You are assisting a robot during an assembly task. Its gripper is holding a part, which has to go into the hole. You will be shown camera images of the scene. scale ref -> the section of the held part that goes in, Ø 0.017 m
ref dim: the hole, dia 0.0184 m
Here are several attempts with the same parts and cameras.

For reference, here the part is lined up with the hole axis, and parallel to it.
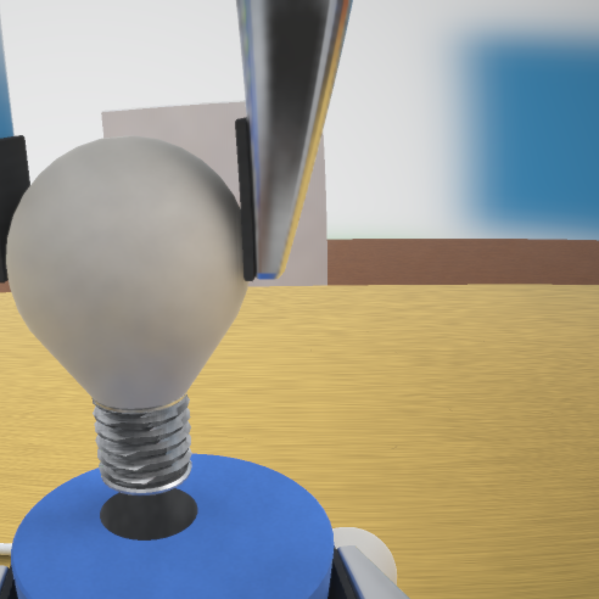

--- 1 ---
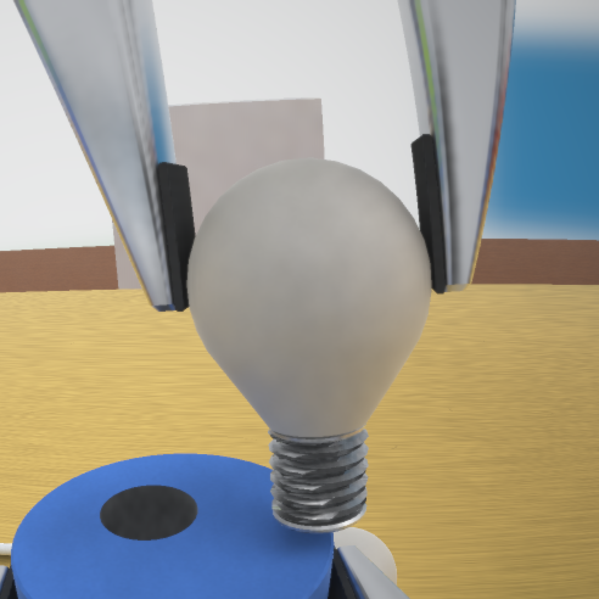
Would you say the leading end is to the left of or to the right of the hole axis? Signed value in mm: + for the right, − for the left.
30.7
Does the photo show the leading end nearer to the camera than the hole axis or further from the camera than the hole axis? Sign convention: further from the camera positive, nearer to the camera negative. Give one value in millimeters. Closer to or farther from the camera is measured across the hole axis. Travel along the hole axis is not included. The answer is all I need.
-7.1
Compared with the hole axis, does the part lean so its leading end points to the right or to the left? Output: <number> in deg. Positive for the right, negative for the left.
3
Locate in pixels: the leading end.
[319, 512]

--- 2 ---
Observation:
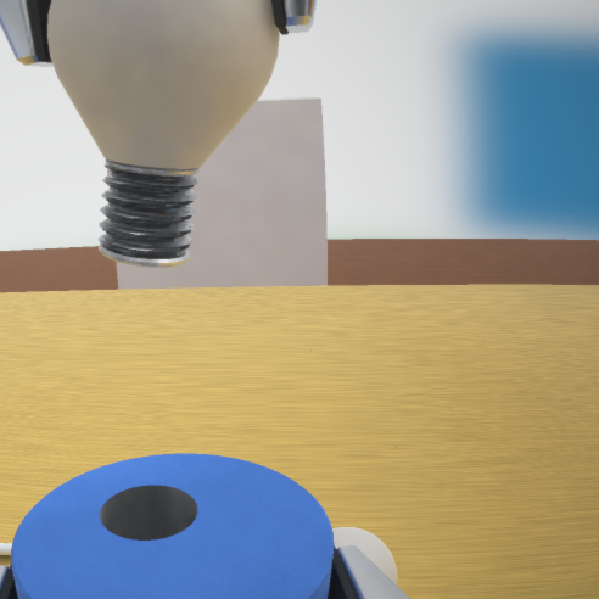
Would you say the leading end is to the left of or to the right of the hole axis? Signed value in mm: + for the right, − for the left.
2.6
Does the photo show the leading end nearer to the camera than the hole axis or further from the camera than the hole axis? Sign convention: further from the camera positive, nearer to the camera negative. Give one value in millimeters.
13.2
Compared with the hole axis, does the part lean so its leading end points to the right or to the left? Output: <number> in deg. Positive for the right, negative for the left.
-10
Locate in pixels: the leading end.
[143, 254]
